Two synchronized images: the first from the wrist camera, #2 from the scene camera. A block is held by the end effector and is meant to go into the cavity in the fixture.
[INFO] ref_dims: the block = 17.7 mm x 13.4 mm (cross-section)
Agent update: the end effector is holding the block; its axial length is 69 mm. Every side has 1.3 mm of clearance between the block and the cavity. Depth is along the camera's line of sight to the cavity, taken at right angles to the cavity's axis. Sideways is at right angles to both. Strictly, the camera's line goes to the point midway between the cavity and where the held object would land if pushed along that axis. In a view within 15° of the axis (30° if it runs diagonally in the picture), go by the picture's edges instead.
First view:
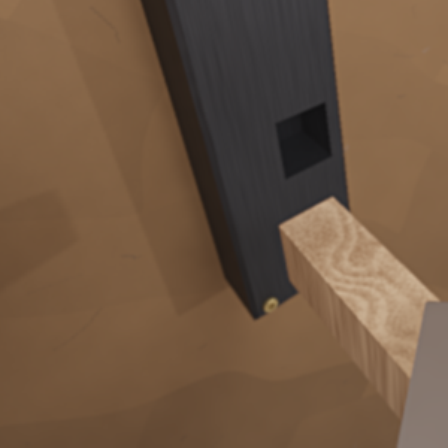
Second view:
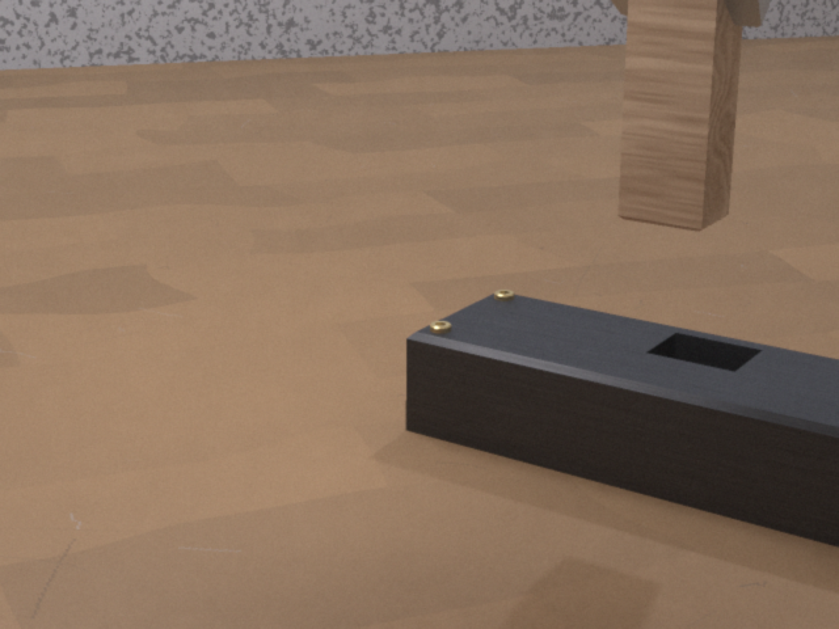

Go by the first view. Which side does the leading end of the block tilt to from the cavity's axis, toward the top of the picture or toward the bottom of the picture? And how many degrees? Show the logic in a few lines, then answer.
Leading end at [309, 236]
30 mm back along its center line: [388, 325]
If it were straight, that would be at [389, 324]
The difference has a component of 1.3 px toward the bottom of the picture
At about 5.42 px/mm, that's 1.3 / 5.42 = 0.2 mm
Its rear end leans asin(0.2 / 30) = 0° that way
Final answer: 0°

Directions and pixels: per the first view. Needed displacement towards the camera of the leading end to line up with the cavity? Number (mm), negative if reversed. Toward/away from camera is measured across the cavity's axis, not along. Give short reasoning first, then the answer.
The first view: leading end at [309, 236], cavity at [305, 141]
The second view: leading end at [673, 218], cavity at [704, 351]
Let g be the gap along the axis, d the offset away from the first view's camera, and s the offset downward in the first view
s ≈ 16.2 mm
In the first view it looks 15.6 mm out along the axis: 0.7 g + 0.72 d - 0.05 s = 15.6
In the second view it looks -8.0 mm across the axis (right is positive): 1.0 d + 0.08 s = -8.0
Solving: g = 33.0 mm, d = -9.3 mm
Final answer: -9.3

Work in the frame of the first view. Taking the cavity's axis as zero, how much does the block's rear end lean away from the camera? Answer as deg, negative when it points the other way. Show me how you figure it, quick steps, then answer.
Leading end at [309, 236]
30 mm back along its center line: [388, 325]
If it were straight, that would be at [389, 324]
The difference has a component of 0.4 px nearer to the camera
At about 2.42 px/mm, that's 0.4 / 2.42 = 0.2 mm
Its rear end leans asin(0.2 / 30) = 0° that way
Final answer: 0

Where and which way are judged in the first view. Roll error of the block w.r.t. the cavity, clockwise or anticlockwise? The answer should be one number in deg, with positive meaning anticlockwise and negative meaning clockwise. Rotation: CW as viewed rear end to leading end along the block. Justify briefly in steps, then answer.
Across its leading end, its midline runs from [286, 250] to [331, 224]
Matched to the cavity, that would run from [286, 250] to [331, 224]
So it's rolled about 0°
Final answer: 0

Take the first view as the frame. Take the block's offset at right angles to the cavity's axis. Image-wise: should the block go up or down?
Up

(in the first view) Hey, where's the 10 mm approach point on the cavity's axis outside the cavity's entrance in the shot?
[324, 157]

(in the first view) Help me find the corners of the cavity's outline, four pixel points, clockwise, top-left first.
[274, 123], [325, 101], [332, 156], [285, 180]

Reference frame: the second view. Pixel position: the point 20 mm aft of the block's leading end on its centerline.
[679, 119]

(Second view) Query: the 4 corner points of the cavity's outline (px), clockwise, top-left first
[645, 352], [675, 332], [762, 350], [735, 371]

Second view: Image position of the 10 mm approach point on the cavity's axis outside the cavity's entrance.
[707, 307]

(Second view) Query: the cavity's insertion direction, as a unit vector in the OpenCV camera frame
[-0.01, 0.95, 0.32]

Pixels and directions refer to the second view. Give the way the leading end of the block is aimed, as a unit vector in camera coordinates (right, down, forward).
[0.00, 0.95, 0.33]

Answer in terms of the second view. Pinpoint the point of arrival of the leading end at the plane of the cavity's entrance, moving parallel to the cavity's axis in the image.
[662, 375]

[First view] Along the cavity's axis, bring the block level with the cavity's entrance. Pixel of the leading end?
[243, 165]

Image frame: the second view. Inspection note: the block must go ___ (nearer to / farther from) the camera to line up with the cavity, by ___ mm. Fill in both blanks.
Farther from, 16.8 mm

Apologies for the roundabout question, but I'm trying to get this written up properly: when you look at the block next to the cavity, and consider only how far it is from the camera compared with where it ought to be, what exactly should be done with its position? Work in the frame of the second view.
Move it farther from the camera
